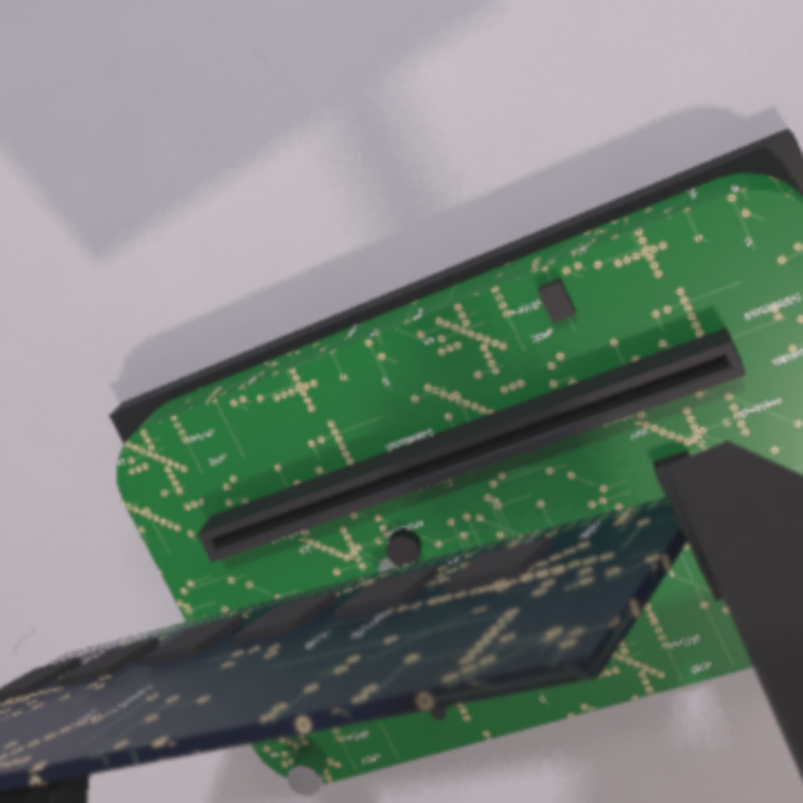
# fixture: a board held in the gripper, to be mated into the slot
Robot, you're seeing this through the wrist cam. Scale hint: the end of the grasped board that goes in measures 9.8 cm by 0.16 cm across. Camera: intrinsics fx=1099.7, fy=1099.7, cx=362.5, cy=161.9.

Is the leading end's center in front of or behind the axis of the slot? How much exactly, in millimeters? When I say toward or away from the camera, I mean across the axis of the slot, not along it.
5.7 mm in front

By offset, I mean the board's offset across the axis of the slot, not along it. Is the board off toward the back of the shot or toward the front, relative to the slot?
Toward the front

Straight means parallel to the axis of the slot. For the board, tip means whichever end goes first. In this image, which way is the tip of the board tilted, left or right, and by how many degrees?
Right, 18 degrees

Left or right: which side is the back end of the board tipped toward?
Left

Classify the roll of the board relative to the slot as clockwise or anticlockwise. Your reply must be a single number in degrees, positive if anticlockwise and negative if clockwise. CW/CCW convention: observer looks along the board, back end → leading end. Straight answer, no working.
0

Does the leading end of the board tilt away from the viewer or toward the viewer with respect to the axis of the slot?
Away

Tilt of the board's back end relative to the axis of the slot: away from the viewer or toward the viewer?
Toward

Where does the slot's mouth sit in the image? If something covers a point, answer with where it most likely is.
(451, 461)

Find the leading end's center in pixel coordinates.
(343, 587)

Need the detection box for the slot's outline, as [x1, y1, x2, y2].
[219, 361, 717, 547]

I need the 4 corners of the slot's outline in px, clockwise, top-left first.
(219, 537), (711, 361), (717, 373), (224, 547)

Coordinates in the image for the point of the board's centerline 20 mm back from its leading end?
(257, 648)

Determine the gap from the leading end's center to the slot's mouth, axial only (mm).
52.0

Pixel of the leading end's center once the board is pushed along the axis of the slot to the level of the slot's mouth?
(413, 414)

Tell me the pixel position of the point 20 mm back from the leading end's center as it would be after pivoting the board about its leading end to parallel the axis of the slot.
(301, 691)
